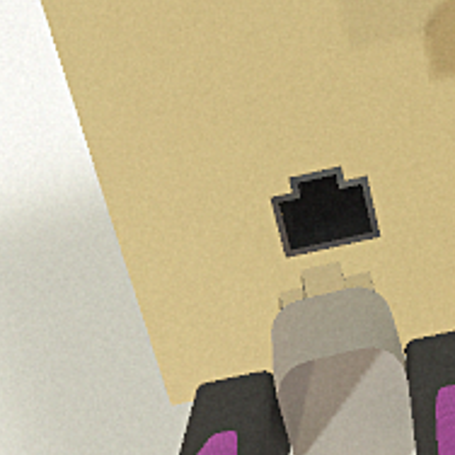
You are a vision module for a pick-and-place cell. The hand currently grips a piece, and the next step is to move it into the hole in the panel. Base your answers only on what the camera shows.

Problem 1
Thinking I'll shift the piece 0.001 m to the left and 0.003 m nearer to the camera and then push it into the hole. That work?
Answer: Not yet. Tilt the piece's tail end 3° to the left, pivoting on its tip. Then make that move, and slide it straight in.
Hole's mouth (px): [325, 217]
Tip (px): [330, 305]
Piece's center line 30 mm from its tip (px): [347, 405]
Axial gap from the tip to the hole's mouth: 0.027 m
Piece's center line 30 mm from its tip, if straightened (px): [330, 408]
